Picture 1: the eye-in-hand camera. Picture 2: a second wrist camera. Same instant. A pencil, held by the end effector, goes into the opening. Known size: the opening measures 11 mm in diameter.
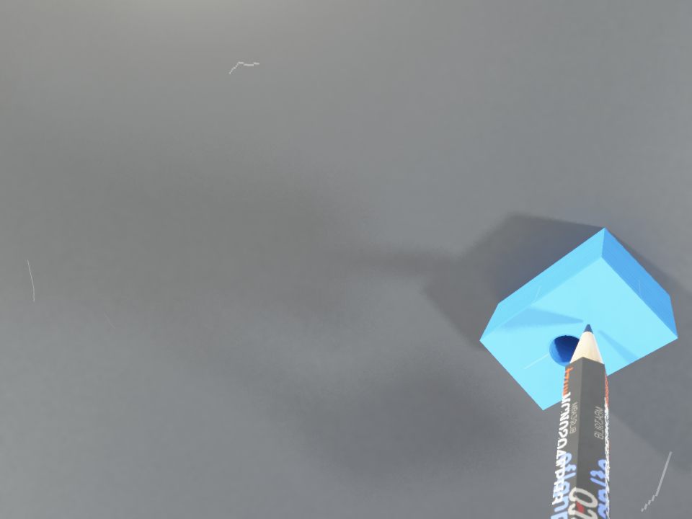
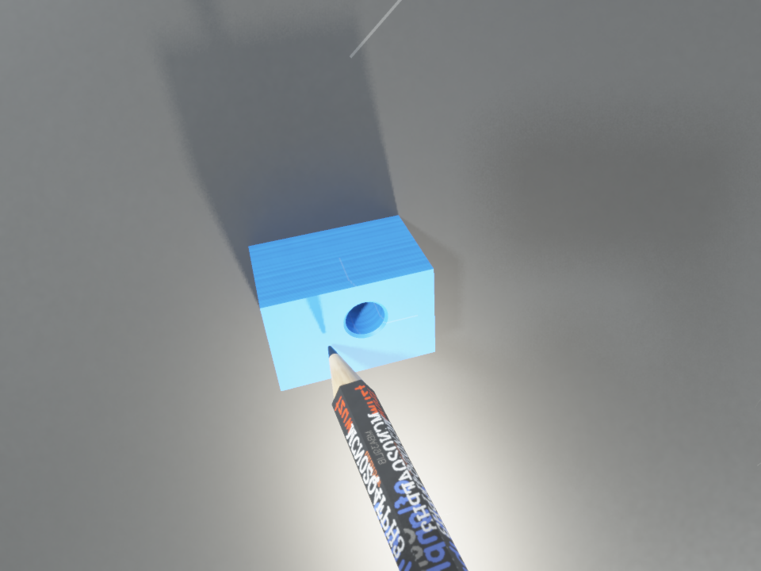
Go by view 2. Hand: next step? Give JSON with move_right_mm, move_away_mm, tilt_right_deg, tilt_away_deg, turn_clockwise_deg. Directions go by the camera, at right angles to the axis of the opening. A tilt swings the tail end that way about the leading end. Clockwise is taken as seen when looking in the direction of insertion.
{"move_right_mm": 11.7, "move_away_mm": -2.7, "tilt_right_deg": -5, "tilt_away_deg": 6, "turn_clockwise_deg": 0}
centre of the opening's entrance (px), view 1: (568, 352)
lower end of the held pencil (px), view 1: (588, 325)
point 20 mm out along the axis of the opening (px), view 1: (561, 387)
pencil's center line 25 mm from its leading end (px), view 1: (586, 379)
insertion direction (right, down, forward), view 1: [0.45, -0.32, 0.83]
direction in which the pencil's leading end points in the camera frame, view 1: [0.40, -0.44, 0.80]
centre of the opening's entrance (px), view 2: (366, 320)
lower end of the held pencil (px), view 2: (329, 347)
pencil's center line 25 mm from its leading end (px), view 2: (356, 404)
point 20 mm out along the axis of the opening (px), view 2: (387, 369)
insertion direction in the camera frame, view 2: [-0.28, -0.56, 0.78]
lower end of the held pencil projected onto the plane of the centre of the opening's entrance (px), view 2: (327, 342)
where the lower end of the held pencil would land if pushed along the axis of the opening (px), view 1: (588, 322)
